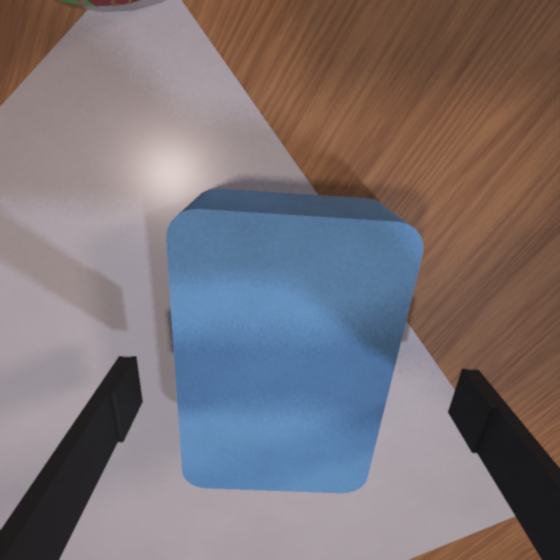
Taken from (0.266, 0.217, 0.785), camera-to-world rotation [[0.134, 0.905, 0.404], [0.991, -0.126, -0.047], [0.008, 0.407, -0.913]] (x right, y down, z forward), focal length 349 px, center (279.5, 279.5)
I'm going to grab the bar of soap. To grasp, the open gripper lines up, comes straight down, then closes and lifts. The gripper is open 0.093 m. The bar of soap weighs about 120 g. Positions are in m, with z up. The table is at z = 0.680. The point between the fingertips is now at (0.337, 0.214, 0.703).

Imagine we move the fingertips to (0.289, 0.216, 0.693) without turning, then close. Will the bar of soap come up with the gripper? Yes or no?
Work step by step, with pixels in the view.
Open fingertips: (107, 209) and (455, 226)
Their height above the table: 0.013 m
Way in: clear.
The fingers overlap it by 0.014 m from their tips.
Width at the pads: 0.059 m
Once gripped, the pads press on it head-on.
Weight: about 120 g
Center of mass: (283, 350), 0.043 m horizontally from the middle of where it's gripped
The pads can hold that.
Answer: Yes

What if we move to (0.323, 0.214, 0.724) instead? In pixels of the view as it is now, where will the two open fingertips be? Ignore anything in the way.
(87, 391) and (500, 406)

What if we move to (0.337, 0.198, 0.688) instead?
(110, 354) and (386, 364)

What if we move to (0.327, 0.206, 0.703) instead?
(101, 353) and (427, 366)

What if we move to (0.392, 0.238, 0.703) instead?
(252, 495) and (510, 502)

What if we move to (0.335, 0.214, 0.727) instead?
(100, 443) and (501, 455)
